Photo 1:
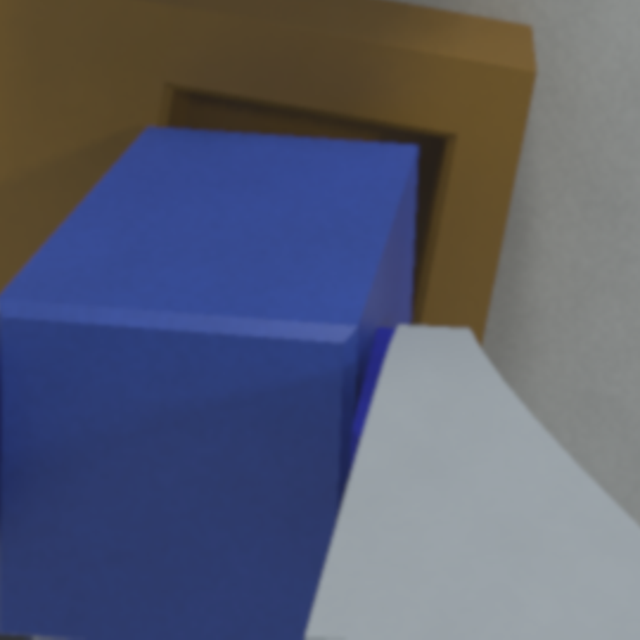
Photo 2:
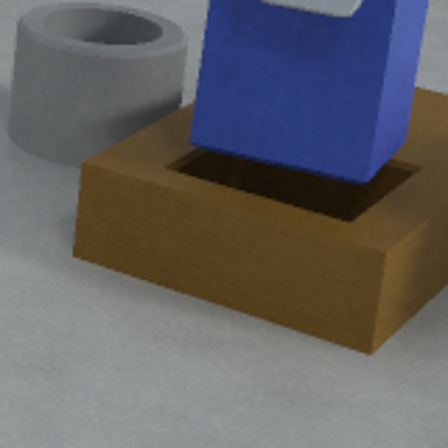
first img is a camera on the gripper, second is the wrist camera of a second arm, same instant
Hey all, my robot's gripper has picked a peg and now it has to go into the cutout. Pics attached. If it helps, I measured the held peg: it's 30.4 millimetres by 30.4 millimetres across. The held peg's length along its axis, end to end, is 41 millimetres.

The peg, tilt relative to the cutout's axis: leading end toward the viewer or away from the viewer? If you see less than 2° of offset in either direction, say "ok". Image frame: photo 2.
toward

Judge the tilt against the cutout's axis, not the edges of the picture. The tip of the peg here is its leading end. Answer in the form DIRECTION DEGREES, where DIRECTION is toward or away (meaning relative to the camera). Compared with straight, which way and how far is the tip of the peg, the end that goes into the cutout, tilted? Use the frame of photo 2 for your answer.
toward 4

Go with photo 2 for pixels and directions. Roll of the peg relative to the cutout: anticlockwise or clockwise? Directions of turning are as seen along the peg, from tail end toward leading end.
anticlockwise

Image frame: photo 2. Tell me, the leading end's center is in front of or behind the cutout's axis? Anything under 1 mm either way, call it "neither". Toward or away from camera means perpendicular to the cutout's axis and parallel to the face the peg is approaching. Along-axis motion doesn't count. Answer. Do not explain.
neither

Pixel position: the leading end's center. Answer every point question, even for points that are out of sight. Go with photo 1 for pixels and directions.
[280, 261]

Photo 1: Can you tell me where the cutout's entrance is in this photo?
[286, 247]

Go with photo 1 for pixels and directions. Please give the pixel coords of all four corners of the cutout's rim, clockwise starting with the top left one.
[171, 92], [447, 140], [397, 397], [127, 352]

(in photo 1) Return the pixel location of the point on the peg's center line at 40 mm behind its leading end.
[172, 482]

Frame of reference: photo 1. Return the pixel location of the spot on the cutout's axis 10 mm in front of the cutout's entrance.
[273, 289]

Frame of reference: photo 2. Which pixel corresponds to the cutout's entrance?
[294, 167]

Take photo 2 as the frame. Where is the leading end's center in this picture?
[298, 147]

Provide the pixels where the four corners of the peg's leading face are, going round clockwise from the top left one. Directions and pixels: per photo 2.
[195, 147], [242, 113], [397, 147], [361, 185]

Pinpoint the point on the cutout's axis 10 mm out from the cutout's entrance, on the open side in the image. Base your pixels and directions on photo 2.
[302, 113]

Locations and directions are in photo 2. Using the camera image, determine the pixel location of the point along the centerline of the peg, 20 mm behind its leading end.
[315, 36]

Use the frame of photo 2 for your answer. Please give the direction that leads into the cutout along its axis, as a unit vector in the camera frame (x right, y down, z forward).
[-0.06, 0.96, 0.29]

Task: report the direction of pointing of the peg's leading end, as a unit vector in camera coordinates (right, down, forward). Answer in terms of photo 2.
[-0.10, 0.97, 0.22]

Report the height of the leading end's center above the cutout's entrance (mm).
3.8 mm

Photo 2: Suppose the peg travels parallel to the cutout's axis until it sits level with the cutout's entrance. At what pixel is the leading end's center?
[295, 167]

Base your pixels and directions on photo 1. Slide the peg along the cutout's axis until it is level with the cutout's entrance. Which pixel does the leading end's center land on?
[285, 246]
